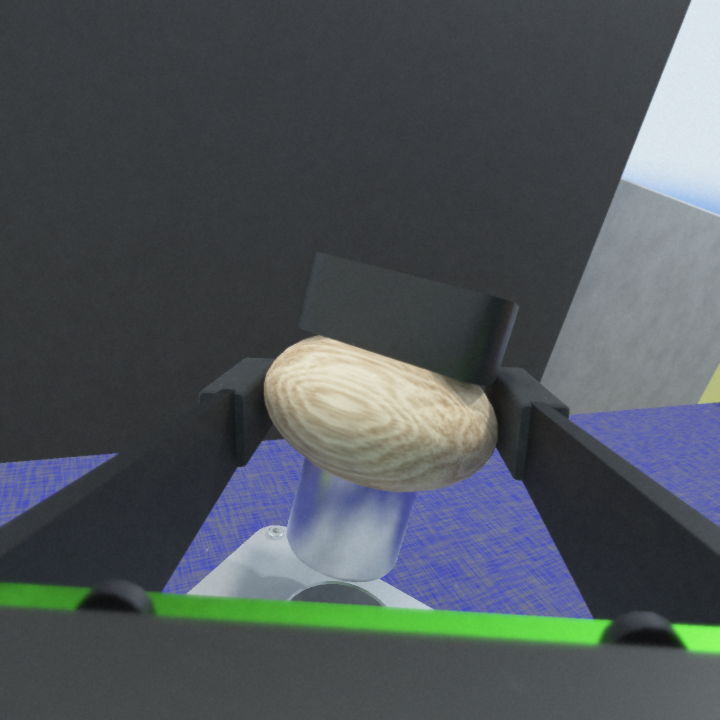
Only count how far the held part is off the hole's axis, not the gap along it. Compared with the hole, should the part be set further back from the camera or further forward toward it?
Further forward
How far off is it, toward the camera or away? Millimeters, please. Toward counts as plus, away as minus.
-8.9 mm
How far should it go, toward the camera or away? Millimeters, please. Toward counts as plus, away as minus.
+8.9 mm
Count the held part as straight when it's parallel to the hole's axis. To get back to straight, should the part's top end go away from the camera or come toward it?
Toward
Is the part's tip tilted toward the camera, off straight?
Yes.
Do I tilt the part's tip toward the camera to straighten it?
No.
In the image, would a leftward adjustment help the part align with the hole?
No
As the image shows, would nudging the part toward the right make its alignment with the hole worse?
No
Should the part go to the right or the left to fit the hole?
It should go to the right.
